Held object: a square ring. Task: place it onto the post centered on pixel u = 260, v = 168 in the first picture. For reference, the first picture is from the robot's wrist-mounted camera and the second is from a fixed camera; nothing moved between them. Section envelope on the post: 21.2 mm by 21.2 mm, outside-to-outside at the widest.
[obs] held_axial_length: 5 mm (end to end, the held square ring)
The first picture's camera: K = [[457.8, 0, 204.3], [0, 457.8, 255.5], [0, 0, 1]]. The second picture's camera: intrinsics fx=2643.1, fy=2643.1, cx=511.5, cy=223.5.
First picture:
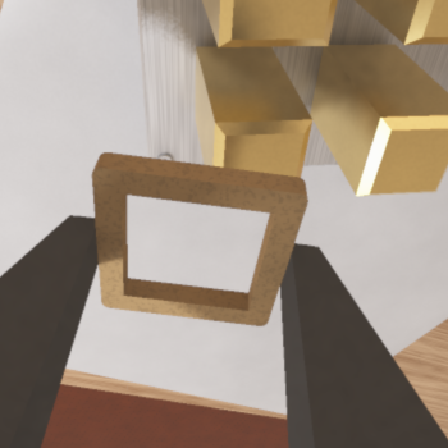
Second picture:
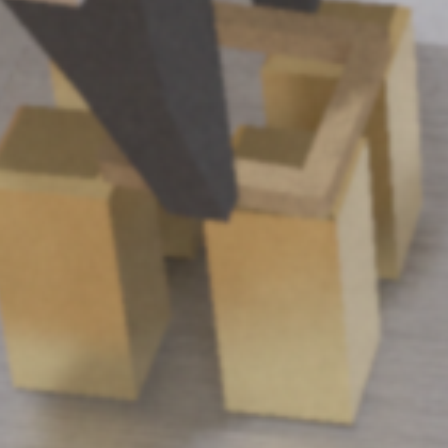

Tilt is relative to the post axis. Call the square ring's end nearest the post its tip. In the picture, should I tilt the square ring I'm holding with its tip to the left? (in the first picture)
Yes
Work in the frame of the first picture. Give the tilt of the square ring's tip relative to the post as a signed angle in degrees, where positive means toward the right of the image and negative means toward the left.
+10°
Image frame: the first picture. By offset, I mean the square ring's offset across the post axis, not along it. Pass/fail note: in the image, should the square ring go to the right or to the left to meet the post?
To the right
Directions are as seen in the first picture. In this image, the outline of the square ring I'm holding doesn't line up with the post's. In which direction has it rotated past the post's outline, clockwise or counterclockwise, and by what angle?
Clockwise, 5°.
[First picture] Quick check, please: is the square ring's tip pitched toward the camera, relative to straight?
No
